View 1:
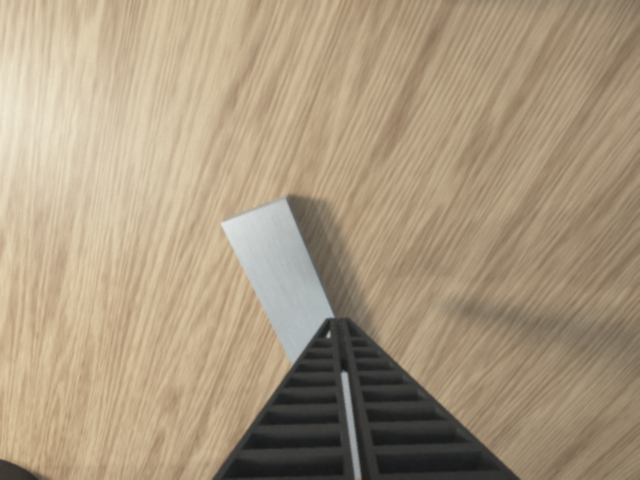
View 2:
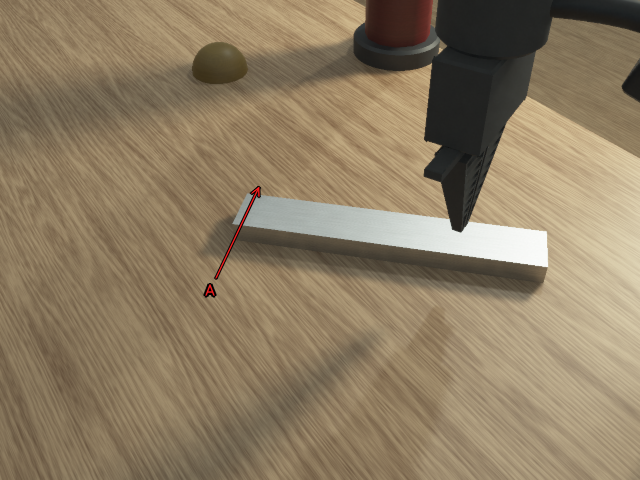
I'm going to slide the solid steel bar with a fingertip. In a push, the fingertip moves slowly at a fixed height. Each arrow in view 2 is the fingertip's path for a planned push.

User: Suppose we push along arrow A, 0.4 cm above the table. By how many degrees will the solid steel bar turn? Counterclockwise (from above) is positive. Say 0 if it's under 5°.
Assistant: -25
